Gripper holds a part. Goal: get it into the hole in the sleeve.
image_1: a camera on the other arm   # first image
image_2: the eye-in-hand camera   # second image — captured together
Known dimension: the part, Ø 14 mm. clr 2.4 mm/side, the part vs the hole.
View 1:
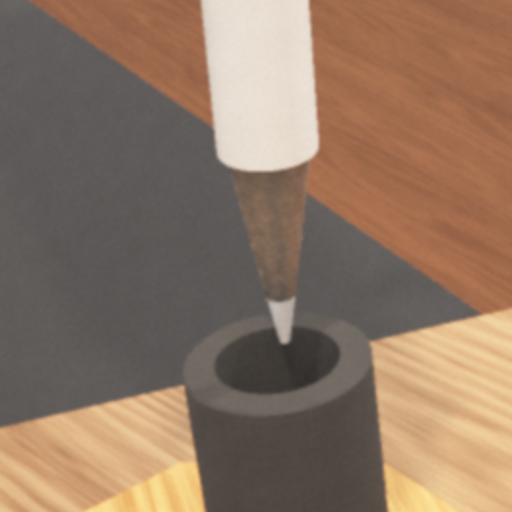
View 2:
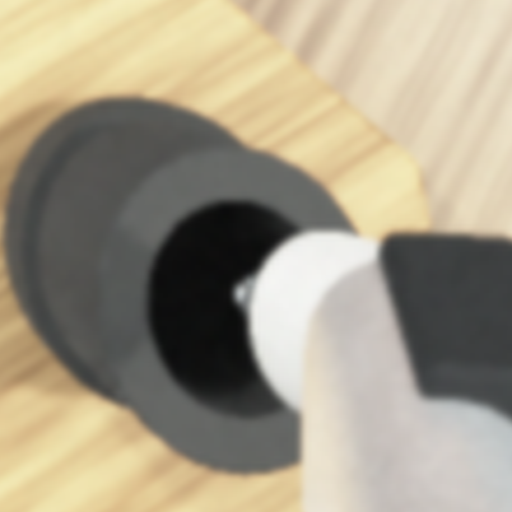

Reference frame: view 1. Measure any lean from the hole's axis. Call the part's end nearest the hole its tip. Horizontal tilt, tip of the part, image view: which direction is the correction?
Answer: Right
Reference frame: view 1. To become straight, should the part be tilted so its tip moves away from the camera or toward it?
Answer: It should be tilted so its tip moves toward the camera.
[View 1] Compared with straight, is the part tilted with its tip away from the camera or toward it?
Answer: It's tilted with its tip away from the camera.
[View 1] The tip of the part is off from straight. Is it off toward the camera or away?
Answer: away
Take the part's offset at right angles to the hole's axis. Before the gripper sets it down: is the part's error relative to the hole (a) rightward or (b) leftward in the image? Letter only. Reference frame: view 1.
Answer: a
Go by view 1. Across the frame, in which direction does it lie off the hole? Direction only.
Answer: right
